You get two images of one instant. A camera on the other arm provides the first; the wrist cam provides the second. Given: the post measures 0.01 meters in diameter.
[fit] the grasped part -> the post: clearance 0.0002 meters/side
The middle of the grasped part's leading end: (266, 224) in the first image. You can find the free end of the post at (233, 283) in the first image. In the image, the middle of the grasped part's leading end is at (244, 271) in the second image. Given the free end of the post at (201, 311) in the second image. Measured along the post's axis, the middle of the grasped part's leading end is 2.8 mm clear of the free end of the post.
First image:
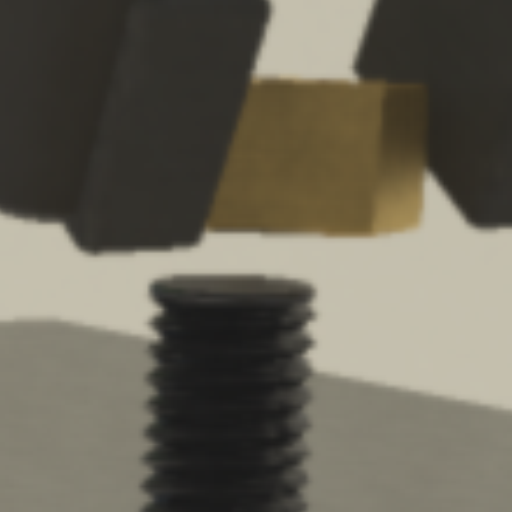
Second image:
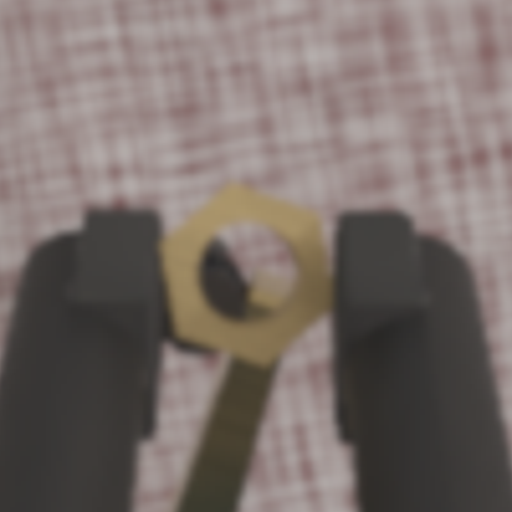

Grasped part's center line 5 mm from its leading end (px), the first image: (272, 139)
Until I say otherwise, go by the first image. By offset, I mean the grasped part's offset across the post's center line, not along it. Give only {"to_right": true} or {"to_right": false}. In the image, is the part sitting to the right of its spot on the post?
{"to_right": true}
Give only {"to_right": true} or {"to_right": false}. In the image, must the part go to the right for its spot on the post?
{"to_right": false}
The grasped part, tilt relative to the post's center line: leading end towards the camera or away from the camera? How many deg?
2 deg towards
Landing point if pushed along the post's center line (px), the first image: (264, 272)
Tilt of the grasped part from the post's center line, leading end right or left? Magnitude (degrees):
1 deg left
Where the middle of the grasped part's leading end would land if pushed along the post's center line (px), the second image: (243, 270)
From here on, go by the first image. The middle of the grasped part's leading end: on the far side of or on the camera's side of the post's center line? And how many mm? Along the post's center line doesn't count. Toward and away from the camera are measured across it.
6 mm to the far side
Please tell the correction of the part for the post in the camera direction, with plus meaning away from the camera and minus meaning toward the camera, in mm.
-6 mm
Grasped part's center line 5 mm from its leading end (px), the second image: (247, 273)
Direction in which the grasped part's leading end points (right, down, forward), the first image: [-0.04, 0.98, 0.19]
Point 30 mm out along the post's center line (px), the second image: (201, 335)
